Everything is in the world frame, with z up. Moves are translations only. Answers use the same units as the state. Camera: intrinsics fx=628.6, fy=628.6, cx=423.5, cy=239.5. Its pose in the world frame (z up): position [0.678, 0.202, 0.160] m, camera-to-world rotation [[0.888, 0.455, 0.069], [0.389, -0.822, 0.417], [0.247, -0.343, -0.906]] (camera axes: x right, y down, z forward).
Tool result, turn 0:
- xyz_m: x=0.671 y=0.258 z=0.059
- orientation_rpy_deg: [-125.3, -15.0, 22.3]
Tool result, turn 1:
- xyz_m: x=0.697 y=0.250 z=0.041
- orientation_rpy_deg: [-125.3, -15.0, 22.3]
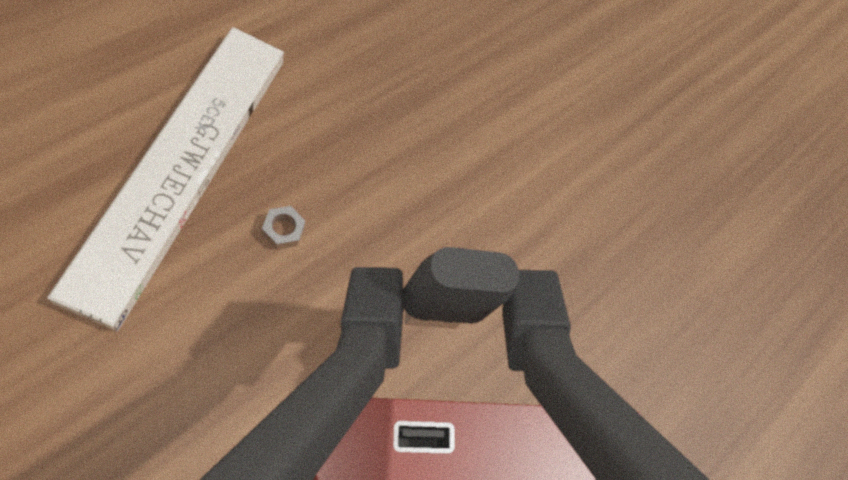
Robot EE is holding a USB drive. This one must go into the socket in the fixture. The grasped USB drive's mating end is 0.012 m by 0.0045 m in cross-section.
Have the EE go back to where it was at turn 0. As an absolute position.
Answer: x=0.671 y=0.258 z=0.059
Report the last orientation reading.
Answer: [-125.3, -15.0, 22.3]
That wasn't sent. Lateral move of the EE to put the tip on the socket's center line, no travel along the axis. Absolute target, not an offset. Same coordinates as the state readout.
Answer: x=0.708 y=0.227 z=0.041
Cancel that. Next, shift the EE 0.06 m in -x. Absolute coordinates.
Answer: x=0.637 y=0.250 z=0.041
